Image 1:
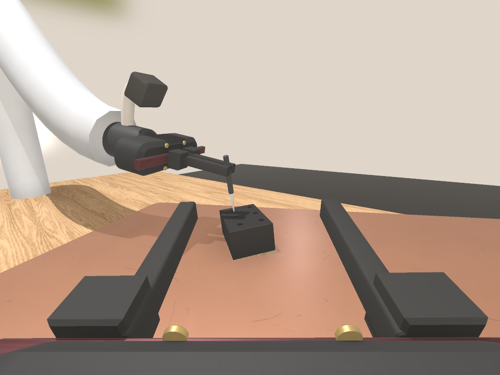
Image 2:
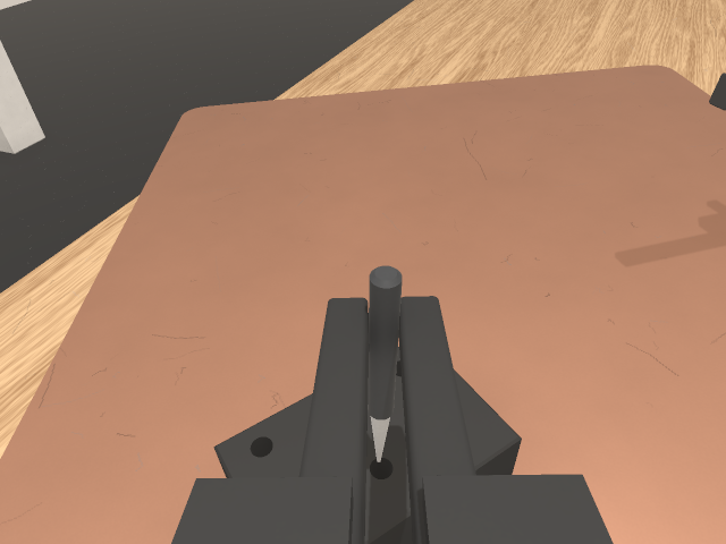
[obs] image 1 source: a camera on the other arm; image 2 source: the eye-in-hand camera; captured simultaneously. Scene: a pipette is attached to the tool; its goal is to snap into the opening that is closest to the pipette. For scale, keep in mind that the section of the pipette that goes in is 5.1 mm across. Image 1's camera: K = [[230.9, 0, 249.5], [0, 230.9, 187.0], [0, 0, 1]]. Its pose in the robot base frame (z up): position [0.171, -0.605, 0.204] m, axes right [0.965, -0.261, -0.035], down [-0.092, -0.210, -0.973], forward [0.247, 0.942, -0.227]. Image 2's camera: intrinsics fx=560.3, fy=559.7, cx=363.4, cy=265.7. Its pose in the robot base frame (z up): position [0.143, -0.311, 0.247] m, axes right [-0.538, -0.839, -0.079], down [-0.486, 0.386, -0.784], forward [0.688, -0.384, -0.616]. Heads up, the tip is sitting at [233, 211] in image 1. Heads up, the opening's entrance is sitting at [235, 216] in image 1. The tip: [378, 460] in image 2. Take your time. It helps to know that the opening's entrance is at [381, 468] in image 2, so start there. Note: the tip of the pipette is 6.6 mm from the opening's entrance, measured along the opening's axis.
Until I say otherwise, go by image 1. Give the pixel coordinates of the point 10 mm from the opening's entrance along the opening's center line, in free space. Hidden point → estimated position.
[234, 208]
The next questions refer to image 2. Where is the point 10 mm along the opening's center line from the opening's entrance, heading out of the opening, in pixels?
[380, 448]
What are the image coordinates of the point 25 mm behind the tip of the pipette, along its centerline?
[380, 404]
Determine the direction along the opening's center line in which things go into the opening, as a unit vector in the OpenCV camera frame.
[0.04, 0.75, 0.66]
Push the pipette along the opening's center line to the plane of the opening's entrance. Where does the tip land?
[379, 473]
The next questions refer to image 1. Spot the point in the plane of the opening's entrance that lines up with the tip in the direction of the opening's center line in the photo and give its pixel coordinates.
[234, 216]
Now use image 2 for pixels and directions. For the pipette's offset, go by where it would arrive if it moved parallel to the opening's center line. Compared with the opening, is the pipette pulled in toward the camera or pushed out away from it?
Pulled in
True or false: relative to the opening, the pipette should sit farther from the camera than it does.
True
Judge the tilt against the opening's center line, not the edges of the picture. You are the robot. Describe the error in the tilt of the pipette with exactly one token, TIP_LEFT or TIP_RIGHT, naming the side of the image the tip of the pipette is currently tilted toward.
TIP_LEFT
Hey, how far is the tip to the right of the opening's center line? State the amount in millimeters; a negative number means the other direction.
-1
